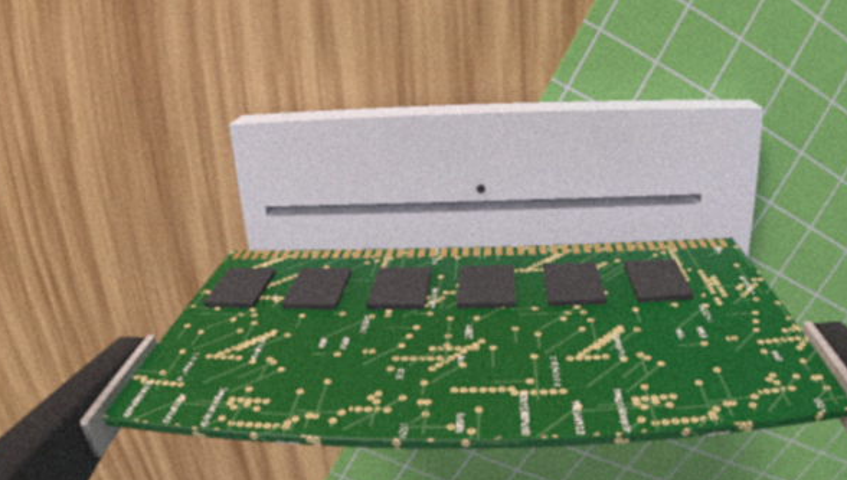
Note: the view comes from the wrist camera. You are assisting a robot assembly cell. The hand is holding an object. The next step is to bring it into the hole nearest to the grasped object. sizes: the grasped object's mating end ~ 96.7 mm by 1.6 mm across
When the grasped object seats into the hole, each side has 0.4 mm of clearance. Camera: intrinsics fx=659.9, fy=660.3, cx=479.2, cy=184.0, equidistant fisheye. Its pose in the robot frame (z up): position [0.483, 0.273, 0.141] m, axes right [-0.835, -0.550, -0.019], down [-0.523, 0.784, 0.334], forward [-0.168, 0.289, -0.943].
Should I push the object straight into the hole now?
Yes. It's lined up and straight, so guide it straight in.
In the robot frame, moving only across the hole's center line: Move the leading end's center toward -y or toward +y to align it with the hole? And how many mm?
0.1 mm -y
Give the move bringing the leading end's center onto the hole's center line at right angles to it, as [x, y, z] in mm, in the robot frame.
[-0.1, -0.1, 0.0]
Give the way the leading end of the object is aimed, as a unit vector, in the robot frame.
[0.00, -0.01, -1.00]
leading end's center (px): (478, 250)
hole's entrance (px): (481, 206)
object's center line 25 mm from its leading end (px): (475, 321)
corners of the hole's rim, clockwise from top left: (272, 206), (694, 194), (693, 204), (273, 216)
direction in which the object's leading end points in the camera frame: [0.02, -0.34, 0.94]
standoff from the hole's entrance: 22.2 mm
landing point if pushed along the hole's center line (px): (481, 206)
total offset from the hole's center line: 0.2 mm
